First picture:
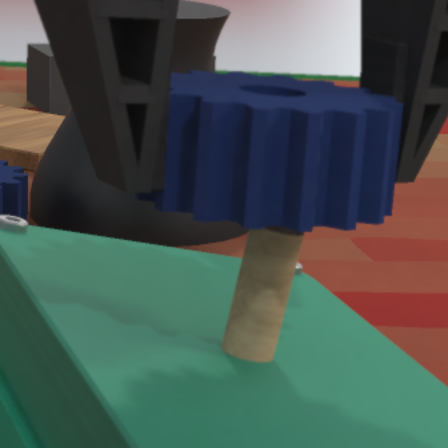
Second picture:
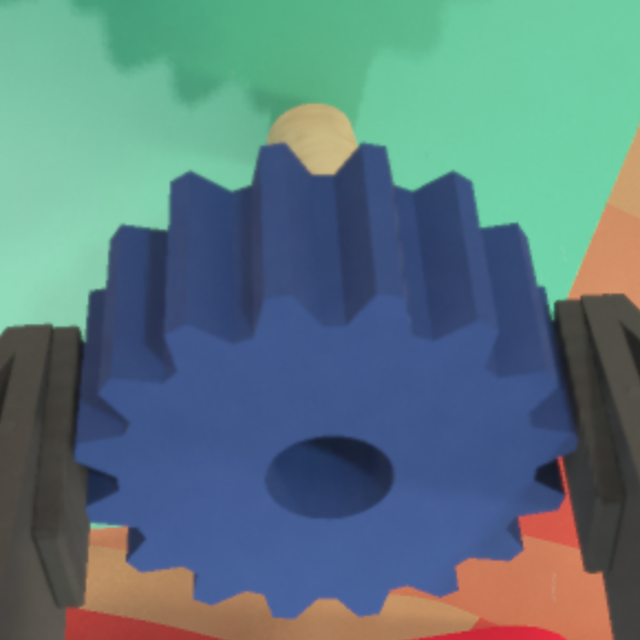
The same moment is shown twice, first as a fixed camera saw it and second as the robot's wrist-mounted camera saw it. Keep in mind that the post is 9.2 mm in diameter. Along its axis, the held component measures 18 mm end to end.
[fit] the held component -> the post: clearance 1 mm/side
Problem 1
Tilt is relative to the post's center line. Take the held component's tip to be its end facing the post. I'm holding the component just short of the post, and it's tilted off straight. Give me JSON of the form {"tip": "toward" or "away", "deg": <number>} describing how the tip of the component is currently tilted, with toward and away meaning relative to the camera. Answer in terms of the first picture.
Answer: {"tip": "away", "deg": 2}
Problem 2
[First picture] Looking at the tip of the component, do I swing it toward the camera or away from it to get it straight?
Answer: Toward
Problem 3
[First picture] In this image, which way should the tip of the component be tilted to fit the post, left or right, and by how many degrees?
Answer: Left, 9 degrees
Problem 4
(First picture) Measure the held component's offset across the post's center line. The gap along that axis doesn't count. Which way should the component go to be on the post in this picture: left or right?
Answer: right
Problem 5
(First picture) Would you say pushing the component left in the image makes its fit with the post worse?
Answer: Yes
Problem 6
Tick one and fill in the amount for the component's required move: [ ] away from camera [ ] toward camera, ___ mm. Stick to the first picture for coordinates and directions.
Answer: Away from camera, 2 mm
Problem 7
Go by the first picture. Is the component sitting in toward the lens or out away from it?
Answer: in
